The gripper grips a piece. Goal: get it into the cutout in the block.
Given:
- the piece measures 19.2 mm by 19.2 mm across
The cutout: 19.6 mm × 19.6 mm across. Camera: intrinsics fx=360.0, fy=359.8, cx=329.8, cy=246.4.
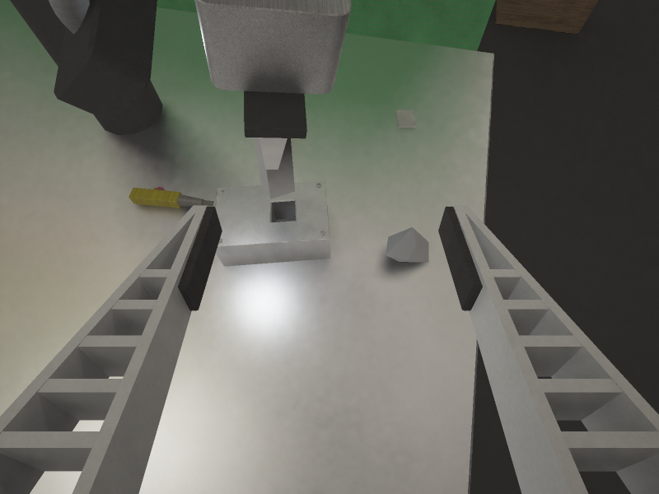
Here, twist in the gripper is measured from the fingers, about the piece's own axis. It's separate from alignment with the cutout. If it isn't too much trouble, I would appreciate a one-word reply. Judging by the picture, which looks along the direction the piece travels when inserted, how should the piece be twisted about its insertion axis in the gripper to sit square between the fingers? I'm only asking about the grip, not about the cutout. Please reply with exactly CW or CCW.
CW

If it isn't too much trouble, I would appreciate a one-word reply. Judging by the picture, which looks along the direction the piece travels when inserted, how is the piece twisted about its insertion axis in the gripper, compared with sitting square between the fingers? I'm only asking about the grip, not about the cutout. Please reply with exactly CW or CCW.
CCW

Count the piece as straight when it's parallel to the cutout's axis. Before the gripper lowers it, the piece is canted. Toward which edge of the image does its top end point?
Right

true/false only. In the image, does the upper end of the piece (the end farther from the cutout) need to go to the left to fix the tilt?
true

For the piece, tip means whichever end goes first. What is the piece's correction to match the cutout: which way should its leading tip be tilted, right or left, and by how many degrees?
Right, 5 degrees

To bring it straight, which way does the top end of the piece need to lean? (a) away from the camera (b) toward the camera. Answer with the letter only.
b

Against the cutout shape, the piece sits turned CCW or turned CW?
CCW

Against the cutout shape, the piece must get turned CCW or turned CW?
CW
